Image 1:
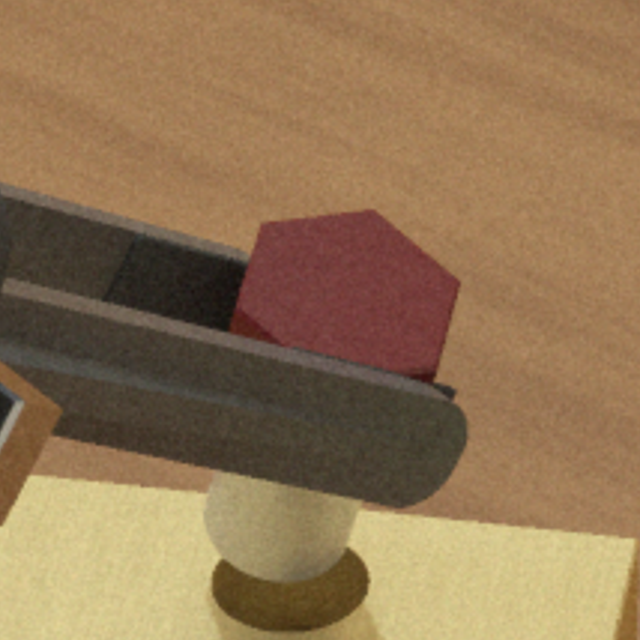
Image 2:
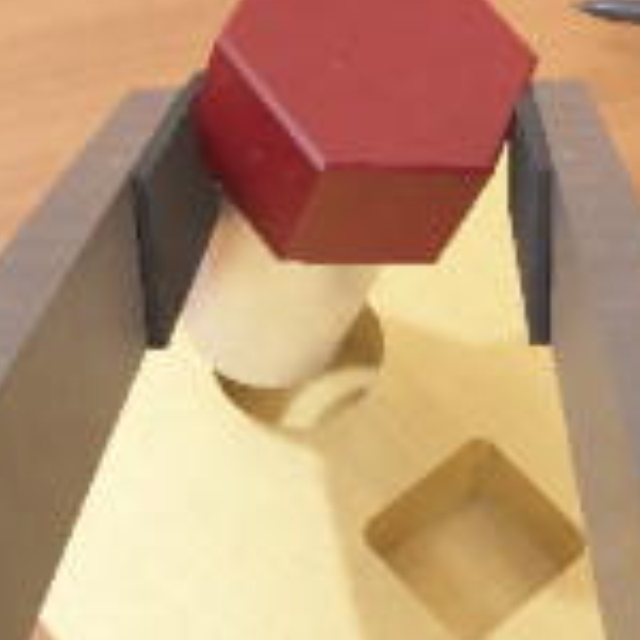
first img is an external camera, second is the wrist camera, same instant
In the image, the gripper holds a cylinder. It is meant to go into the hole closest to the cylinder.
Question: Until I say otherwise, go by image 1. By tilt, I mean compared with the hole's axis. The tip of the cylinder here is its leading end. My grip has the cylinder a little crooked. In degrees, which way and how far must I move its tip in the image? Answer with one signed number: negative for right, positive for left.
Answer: -11°
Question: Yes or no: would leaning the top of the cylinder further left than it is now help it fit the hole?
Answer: yes
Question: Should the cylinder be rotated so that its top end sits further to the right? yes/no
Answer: no
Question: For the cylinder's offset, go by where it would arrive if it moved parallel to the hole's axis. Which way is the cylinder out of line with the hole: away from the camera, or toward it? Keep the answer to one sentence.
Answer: It is out of line away from the camera.
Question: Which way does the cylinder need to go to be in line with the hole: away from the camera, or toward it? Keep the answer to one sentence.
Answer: It needs to go toward the camera.
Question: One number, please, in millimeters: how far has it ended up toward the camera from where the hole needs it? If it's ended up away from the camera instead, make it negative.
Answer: -2.9 mm
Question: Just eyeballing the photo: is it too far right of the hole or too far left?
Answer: It's too far left.
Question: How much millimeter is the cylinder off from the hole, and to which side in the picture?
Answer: 1.6 mm to the left
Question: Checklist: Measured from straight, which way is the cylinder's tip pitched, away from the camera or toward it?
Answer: The tip is pitched 15° away from the camera.
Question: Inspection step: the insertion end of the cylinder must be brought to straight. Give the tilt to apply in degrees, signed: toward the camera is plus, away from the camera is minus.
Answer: 15°
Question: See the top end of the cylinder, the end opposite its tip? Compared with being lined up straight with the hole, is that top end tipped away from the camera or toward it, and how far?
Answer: Toward the camera, 15 degrees.
